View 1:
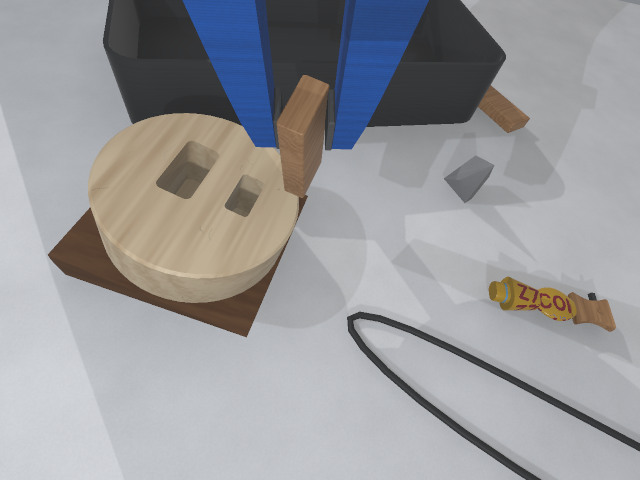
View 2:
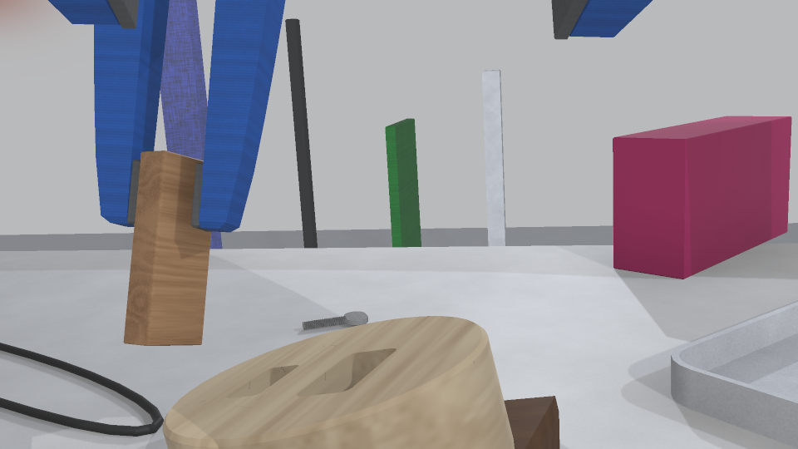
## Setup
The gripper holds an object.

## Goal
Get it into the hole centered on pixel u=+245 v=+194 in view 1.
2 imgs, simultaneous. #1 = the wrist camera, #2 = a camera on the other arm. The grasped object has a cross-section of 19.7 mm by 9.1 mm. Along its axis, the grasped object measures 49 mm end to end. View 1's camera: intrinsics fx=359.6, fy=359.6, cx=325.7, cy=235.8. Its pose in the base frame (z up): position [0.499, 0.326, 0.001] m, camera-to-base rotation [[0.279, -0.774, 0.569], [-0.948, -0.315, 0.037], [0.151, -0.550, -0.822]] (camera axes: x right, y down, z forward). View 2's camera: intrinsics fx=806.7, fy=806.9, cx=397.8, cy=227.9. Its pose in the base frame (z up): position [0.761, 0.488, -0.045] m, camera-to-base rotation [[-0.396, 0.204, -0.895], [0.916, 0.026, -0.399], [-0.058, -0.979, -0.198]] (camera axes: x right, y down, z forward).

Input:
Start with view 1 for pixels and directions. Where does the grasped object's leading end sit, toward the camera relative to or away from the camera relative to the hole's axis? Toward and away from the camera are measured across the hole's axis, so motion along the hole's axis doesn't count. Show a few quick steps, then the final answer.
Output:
View 1: tip at (303, 175), hole at (245, 194)
View 2: tip at (163, 344), hole at (263, 381)
Let g be the gap along the axis, d the offset away from view 1's camera, and s the offset to the right in view 1
s ≈ 20.1 mm
In view 1 it looks 15.1 mm out along the axis: 0.59 g + 0.8 d - 0.08 s = 15.1
In view 2 it looks 16.6 mm out along the axis: 0.97 g - 0.21 d + 0.13 s = 16.6
Solving: g = 16.3 mm, d = 8.8 mm
=> Away
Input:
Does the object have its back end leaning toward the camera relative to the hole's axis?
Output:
Yes
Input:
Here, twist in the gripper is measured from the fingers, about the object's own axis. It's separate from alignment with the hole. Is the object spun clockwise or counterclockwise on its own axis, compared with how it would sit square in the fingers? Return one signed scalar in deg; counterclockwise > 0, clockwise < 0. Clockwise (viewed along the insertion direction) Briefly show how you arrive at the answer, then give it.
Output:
Across its tip, its midline runs from (293, 171) to (312, 179)
Square in the fingers, that would run from (292, 175) to (313, 175)
So it's rolled about 24° clockwise
=> -24
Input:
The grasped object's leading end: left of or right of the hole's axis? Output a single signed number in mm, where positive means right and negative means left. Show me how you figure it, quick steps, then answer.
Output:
Tip at (303, 175), hole at (245, 194)
Gap along the axis ≈ 16.3 mm
Pushed straight in, it lands at (292, 196)
Its miss has a component of 45.1 px right
Scale that way ≈ 2.25 px/mm
Offset = 45.1 / 2.25 = 20.0 mm
=> 20.0
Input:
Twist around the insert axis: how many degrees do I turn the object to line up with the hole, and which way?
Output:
4°, counterclockwise
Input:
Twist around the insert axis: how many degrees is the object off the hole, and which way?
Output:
4°, clockwise
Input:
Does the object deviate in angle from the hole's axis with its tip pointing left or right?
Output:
Right
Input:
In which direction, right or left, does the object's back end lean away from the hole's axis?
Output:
Left
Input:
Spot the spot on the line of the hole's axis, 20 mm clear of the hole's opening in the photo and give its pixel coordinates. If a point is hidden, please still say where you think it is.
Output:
(253, 166)
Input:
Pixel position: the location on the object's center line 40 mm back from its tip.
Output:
(303, 120)
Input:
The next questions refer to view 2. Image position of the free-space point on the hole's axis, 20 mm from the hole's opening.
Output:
(243, 308)
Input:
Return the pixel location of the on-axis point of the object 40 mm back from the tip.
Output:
(177, 190)
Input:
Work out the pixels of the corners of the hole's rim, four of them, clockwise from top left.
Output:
(223, 398), (268, 368), (301, 364), (257, 395)
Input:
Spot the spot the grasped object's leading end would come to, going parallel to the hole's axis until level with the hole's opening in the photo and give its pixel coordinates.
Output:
(181, 403)
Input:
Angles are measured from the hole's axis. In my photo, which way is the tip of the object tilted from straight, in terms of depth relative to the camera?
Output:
Toward the camera
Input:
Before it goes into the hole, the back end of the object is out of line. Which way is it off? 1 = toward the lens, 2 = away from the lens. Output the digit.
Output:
2
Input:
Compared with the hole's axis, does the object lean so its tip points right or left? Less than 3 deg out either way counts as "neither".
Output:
Left
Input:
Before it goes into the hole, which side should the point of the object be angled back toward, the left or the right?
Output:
It should be angled back toward the right.
